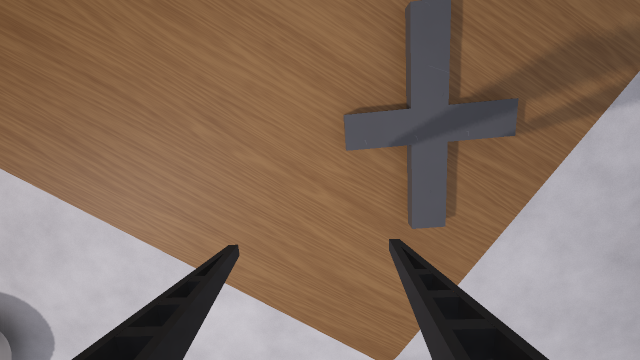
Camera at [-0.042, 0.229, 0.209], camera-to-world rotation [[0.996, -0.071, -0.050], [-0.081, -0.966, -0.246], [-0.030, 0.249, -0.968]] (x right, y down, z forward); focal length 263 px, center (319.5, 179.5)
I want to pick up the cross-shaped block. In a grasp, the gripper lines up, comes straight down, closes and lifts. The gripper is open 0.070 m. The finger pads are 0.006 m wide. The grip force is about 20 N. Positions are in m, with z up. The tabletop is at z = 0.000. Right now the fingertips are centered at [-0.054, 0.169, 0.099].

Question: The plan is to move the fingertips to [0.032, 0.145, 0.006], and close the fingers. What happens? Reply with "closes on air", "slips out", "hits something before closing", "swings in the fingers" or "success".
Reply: success
